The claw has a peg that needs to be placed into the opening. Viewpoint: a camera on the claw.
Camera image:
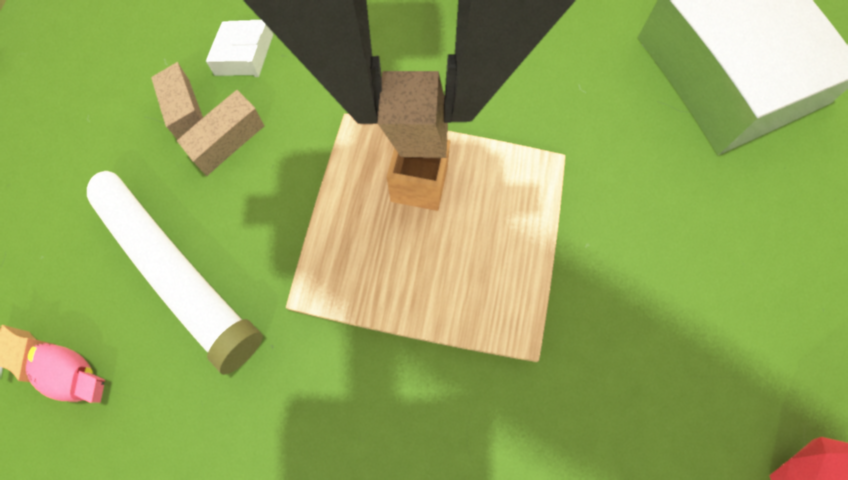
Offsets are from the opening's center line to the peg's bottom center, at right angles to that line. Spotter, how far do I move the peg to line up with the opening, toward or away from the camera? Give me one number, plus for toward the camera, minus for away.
+0.7 mm

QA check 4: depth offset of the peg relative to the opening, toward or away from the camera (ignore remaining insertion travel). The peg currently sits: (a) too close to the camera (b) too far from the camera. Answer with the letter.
b

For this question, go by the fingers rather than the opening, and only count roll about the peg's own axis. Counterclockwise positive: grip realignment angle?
+5°

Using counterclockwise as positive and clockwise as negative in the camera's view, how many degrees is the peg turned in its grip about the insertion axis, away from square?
-5°

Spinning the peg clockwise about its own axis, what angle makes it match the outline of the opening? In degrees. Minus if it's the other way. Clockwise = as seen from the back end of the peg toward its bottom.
8

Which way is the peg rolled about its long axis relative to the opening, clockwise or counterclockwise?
Counterclockwise

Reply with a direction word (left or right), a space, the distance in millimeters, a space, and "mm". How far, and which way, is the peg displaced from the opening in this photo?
right 1.8 mm

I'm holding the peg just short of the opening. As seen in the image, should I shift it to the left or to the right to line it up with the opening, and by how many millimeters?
To the left, 1.8 mm

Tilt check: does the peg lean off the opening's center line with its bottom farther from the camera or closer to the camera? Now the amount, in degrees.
13° farther

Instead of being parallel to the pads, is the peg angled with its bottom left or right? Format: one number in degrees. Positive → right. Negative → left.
8

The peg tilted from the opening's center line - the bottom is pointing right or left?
Right

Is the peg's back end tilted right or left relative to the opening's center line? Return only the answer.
Left

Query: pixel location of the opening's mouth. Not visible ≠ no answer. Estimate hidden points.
(419, 157)

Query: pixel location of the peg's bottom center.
(424, 135)

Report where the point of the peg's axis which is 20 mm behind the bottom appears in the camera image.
(415, 113)

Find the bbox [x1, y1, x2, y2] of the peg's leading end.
[400, 113, 448, 157]

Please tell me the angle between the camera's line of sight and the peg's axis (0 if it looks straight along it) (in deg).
18

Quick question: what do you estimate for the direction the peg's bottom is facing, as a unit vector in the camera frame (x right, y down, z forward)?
[0.12, 0.08, 0.99]

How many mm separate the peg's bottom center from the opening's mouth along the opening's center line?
13.4 mm

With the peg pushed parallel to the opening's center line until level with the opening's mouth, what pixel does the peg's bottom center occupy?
(424, 155)
